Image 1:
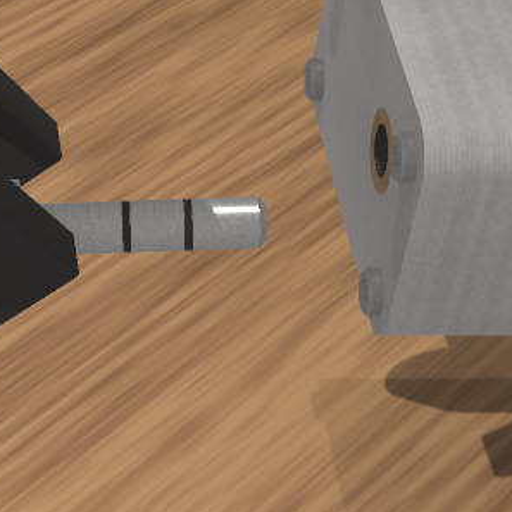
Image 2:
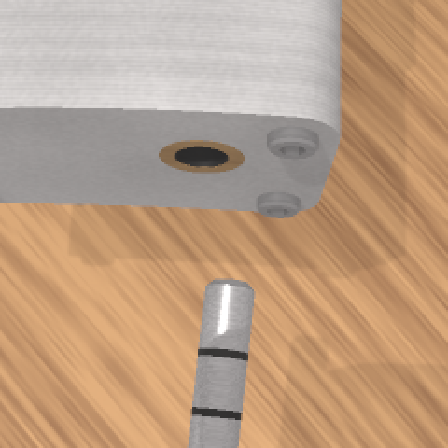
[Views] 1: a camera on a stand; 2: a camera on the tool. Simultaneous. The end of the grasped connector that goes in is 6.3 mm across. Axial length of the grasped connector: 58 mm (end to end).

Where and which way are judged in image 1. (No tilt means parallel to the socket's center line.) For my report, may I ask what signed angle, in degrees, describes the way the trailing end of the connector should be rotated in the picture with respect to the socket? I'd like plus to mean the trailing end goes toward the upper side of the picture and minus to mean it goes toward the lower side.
+2.1°

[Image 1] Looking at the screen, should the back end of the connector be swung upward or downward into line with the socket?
upward

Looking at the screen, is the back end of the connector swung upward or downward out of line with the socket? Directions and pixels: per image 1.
downward

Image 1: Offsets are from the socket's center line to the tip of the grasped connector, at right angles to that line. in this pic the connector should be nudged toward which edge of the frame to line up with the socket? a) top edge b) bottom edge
a

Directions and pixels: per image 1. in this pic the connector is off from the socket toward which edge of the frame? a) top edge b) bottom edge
b

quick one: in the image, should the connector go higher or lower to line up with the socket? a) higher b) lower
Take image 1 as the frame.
a

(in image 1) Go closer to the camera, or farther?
Closer.

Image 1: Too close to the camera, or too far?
Too far.

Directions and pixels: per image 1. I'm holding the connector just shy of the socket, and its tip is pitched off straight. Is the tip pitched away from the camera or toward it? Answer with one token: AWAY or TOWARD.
TOWARD

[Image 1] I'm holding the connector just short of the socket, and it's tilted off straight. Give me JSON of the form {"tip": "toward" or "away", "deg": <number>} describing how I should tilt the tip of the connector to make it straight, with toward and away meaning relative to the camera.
{"tip": "away", "deg": 6.2}
